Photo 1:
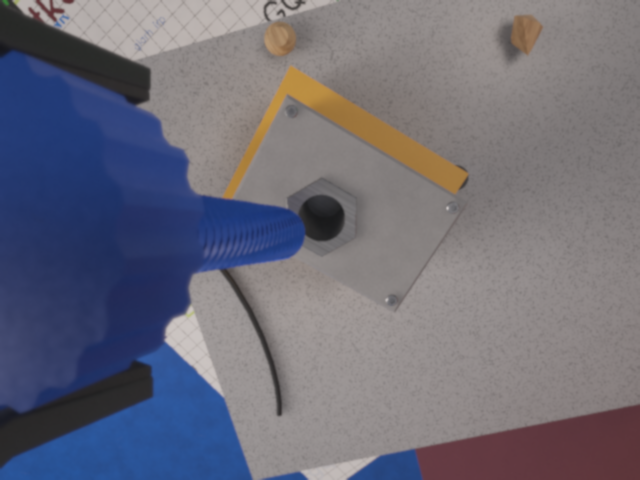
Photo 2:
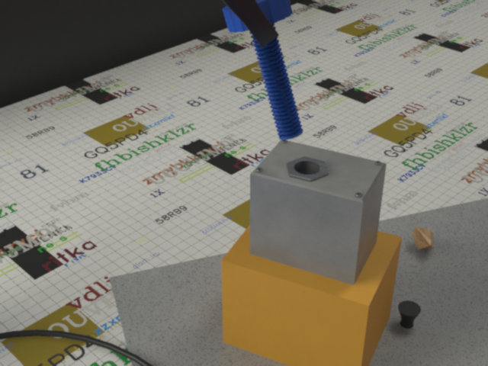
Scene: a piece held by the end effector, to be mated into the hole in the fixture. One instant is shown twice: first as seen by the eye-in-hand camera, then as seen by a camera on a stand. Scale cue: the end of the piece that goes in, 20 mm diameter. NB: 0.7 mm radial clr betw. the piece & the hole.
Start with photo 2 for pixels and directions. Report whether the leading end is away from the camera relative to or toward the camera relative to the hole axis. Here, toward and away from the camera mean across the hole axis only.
Toward

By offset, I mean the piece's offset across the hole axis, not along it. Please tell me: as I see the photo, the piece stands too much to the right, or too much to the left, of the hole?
Too much to the left

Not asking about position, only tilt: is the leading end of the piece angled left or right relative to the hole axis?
Right

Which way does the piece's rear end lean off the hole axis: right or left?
Left

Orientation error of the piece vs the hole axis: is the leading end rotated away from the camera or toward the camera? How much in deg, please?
Toward, 9.9°

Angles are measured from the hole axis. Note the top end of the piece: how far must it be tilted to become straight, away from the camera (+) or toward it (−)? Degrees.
-9.9°
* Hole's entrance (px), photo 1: [321, 218]
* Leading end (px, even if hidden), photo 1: [281, 233]
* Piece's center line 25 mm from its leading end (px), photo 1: [251, 233]
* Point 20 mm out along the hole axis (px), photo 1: [319, 227]
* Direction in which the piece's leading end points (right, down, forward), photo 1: [0.28, -0.02, 0.96]
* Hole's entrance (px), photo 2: [307, 167]
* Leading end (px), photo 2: [291, 135]
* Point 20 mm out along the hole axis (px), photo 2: [308, 145]
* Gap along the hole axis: 30 mm
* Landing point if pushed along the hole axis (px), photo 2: [289, 168]
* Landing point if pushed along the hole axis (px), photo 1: [290, 218]

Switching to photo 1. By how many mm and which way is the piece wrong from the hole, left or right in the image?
14 mm left

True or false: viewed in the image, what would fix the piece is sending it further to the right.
True
